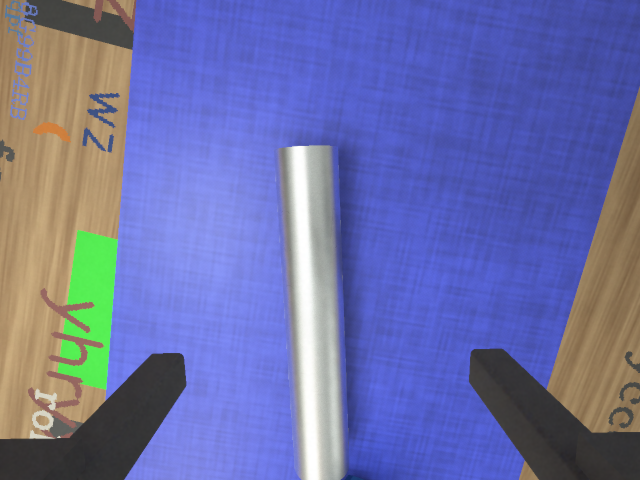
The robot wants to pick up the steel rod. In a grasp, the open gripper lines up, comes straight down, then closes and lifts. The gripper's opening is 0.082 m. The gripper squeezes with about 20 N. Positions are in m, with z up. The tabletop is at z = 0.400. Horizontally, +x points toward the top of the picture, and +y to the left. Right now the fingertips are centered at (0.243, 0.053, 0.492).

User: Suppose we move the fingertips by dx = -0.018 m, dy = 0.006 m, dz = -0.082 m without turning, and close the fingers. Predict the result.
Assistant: It's held firmly, and lifts cleanly.

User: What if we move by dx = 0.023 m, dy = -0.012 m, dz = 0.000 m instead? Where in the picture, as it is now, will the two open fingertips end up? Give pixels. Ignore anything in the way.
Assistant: (224, 291) and (516, 287)
